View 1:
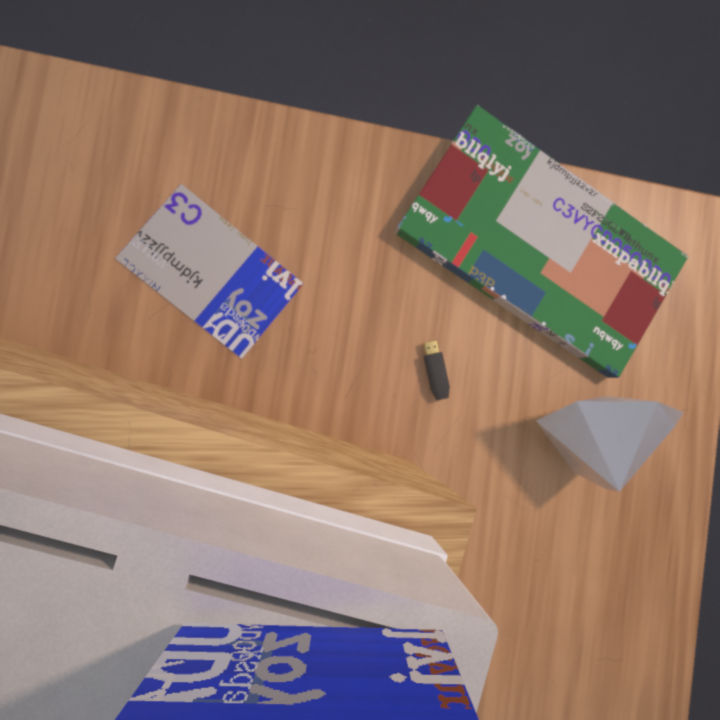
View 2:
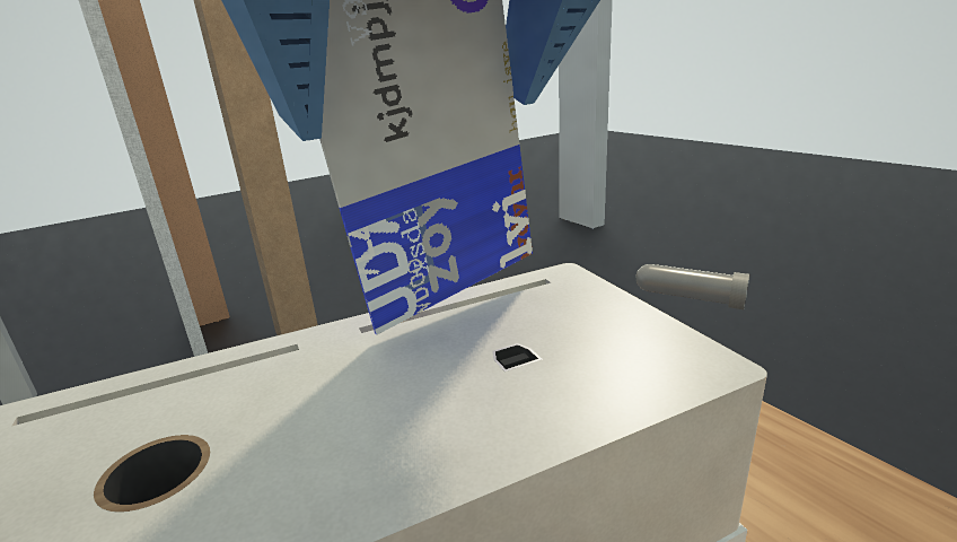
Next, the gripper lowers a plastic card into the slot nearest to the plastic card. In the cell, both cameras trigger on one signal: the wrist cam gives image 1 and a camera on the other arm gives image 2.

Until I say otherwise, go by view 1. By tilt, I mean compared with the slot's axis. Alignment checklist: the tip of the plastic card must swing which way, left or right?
left
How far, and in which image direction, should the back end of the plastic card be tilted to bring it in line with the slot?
5.3° to the right
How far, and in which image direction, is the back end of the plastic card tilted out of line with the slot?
5.3° to the left
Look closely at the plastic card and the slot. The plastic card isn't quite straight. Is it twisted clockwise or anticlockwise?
anticlockwise
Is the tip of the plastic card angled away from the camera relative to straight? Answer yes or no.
yes
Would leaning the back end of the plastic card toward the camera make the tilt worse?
Yes
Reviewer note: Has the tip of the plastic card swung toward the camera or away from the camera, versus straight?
The tip has swung 2.2° away from the camera.
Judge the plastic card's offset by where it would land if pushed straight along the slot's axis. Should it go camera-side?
Yes.
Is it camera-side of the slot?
No.
